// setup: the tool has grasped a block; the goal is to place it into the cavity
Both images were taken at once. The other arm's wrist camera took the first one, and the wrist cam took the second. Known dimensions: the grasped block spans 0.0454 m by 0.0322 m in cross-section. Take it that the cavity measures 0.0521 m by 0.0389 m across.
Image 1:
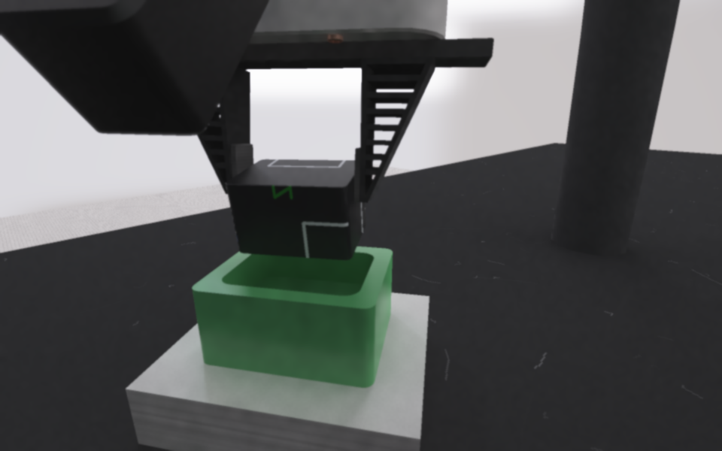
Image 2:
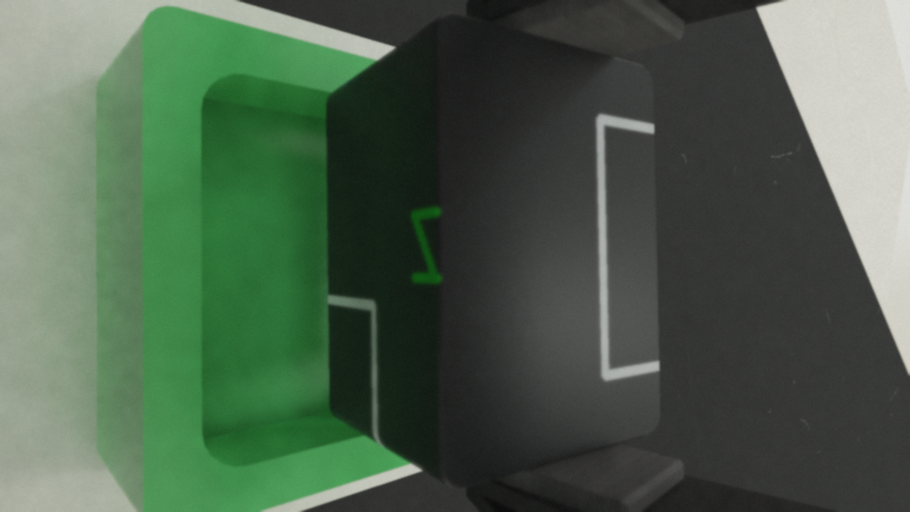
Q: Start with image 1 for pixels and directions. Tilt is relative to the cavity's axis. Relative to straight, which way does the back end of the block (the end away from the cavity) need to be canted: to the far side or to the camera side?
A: Far side

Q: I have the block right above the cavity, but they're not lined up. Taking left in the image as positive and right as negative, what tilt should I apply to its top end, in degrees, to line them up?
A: -4°

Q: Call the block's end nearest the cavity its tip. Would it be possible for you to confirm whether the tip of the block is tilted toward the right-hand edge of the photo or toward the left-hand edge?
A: It is tilted toward the right-hand edge.

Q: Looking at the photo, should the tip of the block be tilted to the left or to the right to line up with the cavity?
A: To the left.

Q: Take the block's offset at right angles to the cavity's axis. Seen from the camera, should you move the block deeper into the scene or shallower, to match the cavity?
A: Shallower

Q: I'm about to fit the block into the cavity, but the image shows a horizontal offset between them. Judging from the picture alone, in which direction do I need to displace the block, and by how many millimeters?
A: Left, 1.9 mm.

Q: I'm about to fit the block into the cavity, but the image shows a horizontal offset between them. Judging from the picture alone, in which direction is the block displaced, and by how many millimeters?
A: Right, 1.9 mm.
